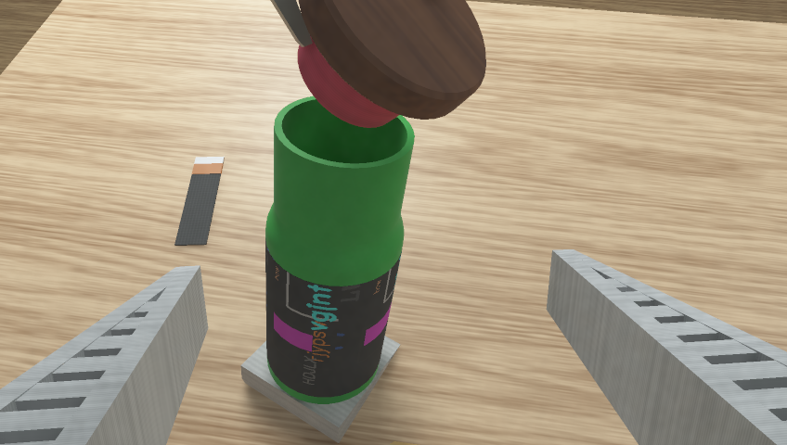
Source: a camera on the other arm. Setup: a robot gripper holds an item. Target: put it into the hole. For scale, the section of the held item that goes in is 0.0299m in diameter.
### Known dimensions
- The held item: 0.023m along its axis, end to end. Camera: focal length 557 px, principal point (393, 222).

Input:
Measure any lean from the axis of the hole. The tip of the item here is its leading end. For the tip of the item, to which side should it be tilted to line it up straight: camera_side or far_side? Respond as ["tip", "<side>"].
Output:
["tip", "camera_side"]
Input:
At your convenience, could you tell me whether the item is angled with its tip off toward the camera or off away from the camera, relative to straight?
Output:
Away
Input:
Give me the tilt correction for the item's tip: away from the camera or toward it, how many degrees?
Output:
Toward the camera, 20°
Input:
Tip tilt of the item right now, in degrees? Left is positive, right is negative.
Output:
+27°
